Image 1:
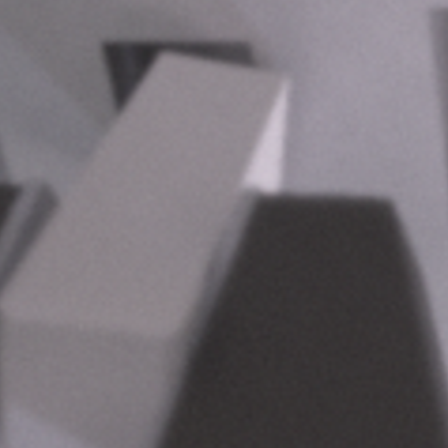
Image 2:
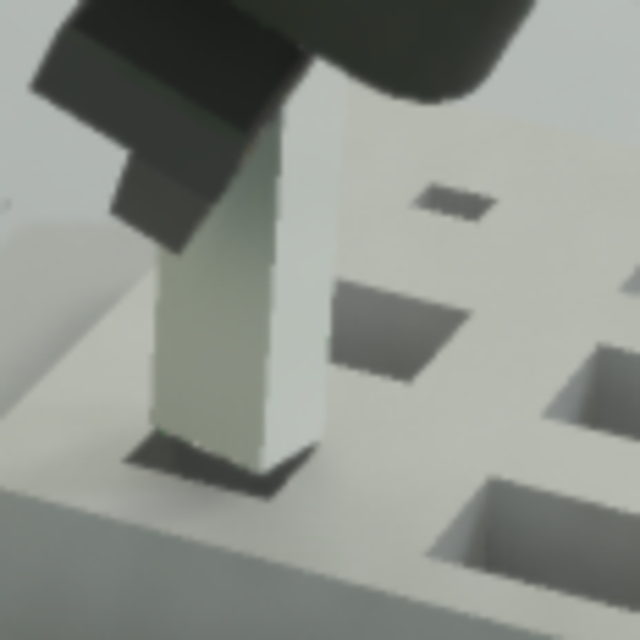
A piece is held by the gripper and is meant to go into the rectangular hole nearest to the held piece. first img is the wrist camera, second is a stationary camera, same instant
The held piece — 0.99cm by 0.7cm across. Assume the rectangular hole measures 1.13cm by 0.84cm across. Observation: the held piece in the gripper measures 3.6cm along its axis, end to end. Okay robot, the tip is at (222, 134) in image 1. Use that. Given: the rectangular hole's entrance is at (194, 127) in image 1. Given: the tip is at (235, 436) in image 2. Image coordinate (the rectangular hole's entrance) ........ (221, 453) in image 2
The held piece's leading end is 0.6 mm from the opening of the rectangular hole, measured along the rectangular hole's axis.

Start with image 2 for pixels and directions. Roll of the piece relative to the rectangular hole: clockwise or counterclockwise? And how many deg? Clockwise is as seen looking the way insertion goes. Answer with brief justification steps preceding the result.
Across its tip, its midline runs from (186, 415) to (286, 458)
Matched to the rectangular hole, that would run from (178, 420) to (293, 452)
So it's rolled about 13° clockwise
Answer: Clockwise, 13°
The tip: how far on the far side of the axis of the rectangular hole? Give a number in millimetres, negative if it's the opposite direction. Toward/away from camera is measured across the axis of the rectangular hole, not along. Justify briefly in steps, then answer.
Image 2: tip at (235, 436), rectangular hole at (221, 453)
Image 1: tip at (222, 134), rectangular hole at (194, 127)
Let g be the gap along the axis, d the offset away from image 2's camera, and s the offset to the right in image 2
s ≈ 1.0 mm
In image 2 it looks 1.2 mm out along the axis: 0.86 g + 0.52 d = 1.2
In image 1 it looks -0.5 mm out along the axis: 0.4 g - 0.81 d + 0.43 s = -0.5
Solving: g = 0.5 mm, d = 1.4 mm
Answer: 1.4
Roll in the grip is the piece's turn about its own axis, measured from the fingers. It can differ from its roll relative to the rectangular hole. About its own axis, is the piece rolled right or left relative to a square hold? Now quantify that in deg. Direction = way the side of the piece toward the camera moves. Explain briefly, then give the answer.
Across its tip, its midline runs from (186, 415) to (286, 458)
Square in the fingers, that would run from (178, 421) to (294, 452)
So it's rolled about 14° left
Answer: Left, 14°
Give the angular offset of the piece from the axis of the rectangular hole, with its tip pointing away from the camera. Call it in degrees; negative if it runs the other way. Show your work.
Tip at (235, 436)
20 mm back along its center line: (250, 181)
If it were straight, that would be at (242, 184)
The difference has a component of 3.1 px away from the camera
At about 6.93 px/mm, that's 3.1 / 6.93 = 0.4 mm
Its rear end leans asin(0.4 / 20) = 1° that way, so its tip points toward the camera
Answer: -1
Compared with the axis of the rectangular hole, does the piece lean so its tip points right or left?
Left
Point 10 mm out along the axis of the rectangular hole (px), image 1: (155, 184)
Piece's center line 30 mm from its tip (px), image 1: (115, 356)
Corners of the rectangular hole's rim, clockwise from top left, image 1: (99, 40), (250, 41), (281, 207), (140, 211)
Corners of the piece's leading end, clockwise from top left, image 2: (159, 430), (212, 400), (312, 442), (260, 474)
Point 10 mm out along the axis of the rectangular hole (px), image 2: (224, 328)
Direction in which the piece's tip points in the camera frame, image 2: [-0.06, 0.91, 0.42]
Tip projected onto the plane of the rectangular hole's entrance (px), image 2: (235, 443)
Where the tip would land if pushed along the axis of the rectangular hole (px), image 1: (224, 131)
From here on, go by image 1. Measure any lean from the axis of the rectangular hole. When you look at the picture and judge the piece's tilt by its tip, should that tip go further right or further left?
The tip should go further right.
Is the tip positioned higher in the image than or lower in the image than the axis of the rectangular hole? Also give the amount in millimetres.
Lower, 0.4 mm
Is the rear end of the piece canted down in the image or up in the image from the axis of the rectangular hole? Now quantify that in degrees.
Down, 1°
